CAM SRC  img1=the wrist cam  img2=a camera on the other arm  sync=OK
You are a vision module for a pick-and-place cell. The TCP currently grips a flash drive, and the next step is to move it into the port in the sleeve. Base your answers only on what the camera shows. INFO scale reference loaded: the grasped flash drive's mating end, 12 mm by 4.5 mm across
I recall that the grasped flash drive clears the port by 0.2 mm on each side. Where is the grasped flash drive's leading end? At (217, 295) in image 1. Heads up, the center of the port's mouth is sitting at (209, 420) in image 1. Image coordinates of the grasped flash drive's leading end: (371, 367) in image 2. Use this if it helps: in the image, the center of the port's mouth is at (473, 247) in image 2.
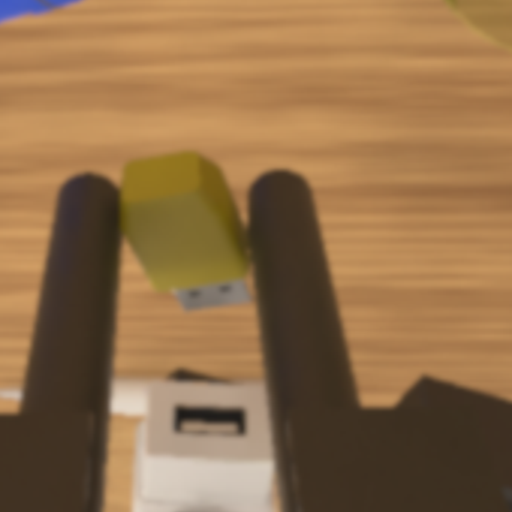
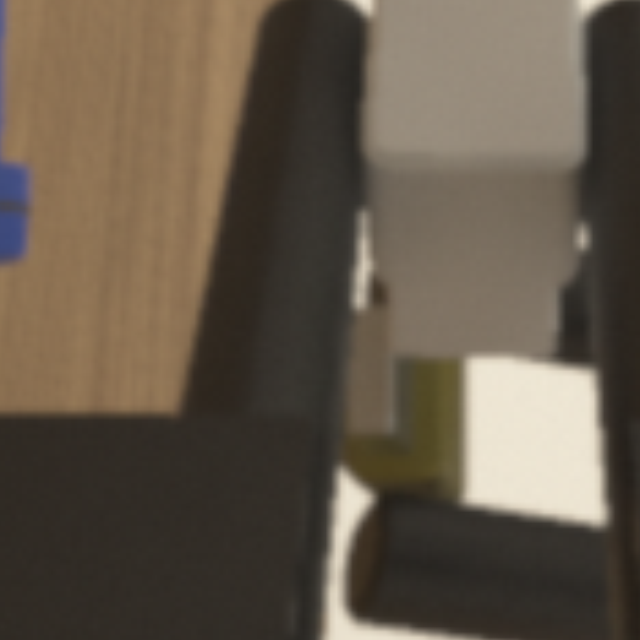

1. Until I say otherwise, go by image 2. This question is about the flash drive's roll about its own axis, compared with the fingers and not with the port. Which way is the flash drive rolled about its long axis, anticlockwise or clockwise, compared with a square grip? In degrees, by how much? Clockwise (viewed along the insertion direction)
anticlockwise, 1°
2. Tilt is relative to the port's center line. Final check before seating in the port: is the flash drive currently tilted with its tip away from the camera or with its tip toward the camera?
It is tilted with its tip 18° toward the camera.
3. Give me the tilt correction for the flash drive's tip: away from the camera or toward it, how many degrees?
Away from the camera, 18°
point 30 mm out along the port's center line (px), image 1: (222, 311)
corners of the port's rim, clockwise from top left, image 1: (174, 405), (244, 408), (245, 435), (173, 431)
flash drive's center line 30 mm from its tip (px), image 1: (171, 198)
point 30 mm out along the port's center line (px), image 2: (471, 415)
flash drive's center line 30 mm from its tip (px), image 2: (421, 425)
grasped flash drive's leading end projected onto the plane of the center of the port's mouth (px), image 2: (365, 246)
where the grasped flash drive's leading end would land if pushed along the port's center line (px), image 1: (209, 369)
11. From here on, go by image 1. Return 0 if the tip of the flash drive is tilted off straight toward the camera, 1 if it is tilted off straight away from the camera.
1
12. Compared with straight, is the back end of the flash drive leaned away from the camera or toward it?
Toward the camera
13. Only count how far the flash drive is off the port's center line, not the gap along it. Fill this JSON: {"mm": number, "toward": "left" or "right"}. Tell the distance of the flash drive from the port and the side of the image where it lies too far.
{"mm": 1, "toward": "left"}
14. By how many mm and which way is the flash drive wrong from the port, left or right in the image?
1 mm left
